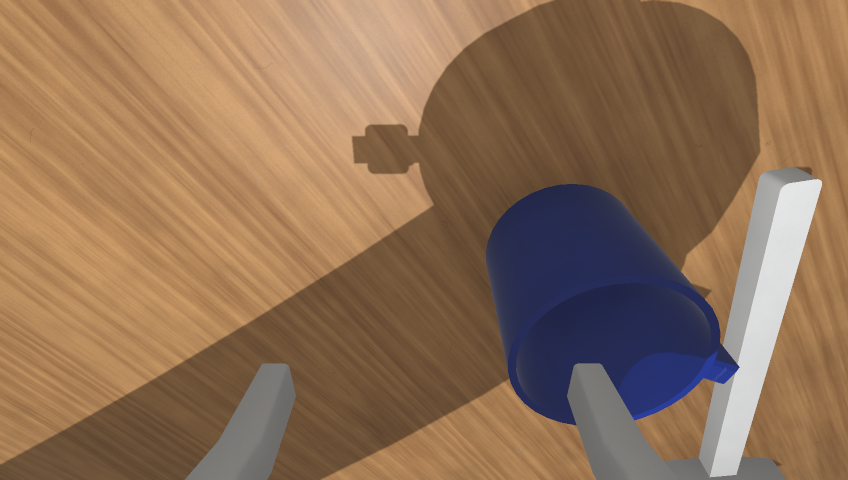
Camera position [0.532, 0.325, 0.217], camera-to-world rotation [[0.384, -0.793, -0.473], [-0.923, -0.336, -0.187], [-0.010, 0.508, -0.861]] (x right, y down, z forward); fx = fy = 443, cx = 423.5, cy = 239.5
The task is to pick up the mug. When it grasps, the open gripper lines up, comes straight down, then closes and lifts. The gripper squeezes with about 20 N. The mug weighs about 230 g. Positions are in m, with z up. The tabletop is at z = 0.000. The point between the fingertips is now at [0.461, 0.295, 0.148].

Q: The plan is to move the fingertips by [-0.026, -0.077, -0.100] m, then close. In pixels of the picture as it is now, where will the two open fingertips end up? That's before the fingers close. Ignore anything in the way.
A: [492, 297] and [622, 296]

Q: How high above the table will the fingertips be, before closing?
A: 0.048 m

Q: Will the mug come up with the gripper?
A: Yes

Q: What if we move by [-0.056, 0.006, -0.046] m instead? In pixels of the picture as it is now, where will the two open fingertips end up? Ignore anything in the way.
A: [272, 376] and [440, 377]

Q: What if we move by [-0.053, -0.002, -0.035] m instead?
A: [289, 401] and [466, 401]

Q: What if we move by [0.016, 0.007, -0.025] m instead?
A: [305, 256] and [551, 255]

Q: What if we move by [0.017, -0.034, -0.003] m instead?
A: [462, 361] and [738, 361]

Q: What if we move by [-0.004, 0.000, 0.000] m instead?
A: [288, 393] and [559, 393]

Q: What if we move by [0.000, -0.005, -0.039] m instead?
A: [342, 283] and [547, 283]

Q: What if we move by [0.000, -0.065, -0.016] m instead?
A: [532, 400] and [753, 400]
